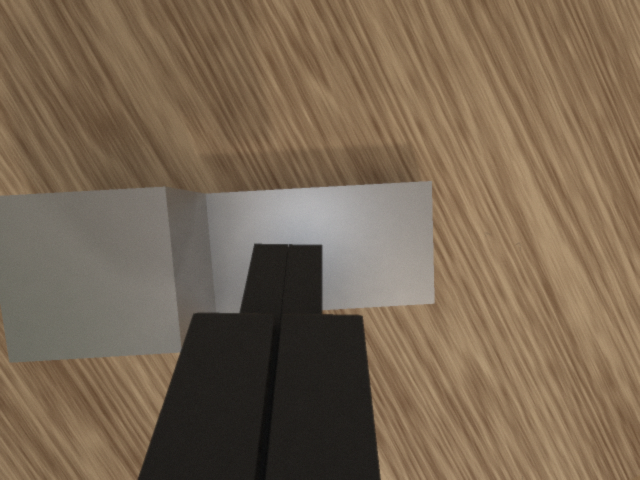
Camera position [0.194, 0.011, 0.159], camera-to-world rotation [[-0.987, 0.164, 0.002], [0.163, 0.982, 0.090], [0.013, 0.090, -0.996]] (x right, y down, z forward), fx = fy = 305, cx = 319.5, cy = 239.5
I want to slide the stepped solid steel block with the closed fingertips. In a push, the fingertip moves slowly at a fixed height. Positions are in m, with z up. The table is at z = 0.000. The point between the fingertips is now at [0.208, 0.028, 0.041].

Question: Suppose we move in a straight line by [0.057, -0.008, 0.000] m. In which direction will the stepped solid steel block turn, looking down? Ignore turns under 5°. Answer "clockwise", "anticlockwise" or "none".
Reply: none

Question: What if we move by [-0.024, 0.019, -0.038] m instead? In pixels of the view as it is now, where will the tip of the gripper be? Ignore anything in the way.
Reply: [348, 276]

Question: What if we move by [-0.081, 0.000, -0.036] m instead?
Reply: [453, 222]

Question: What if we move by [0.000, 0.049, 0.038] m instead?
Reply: [308, 453]

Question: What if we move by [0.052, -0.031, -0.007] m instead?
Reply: [149, 202]

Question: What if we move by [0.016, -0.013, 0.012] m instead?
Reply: [235, 234]

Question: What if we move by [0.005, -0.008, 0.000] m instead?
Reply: [273, 242]

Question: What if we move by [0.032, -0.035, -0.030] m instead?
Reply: [216, 188]
